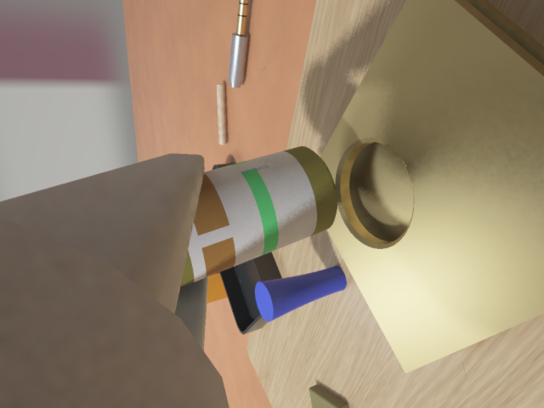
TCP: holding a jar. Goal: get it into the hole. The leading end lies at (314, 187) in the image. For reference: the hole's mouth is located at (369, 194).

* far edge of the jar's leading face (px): (297, 190)
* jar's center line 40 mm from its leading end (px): (223, 217)
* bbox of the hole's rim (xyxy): [337, 142, 410, 244]
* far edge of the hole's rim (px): (338, 198)
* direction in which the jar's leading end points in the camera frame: [0.87, -0.29, 0.40]
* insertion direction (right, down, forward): [0.86, -0.15, 0.49]
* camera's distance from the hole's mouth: 14.9 cm
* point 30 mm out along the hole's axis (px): (307, 205)
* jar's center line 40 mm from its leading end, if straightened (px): (222, 202)
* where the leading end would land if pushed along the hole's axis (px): (347, 182)
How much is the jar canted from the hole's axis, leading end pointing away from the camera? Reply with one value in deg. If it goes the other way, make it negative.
-5
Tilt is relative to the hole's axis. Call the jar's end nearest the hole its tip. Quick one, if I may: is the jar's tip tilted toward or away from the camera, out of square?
Toward
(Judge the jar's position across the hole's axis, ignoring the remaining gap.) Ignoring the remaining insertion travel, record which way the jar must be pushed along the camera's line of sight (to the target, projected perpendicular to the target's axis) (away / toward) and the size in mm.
Toward, 12.4 mm
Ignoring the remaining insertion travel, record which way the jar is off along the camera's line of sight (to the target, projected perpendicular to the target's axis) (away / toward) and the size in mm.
Away, 12.4 mm
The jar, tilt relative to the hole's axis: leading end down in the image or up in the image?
up
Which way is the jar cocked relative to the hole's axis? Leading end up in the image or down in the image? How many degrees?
up, 8°
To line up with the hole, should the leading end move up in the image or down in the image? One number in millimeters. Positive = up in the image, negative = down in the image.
-6.4
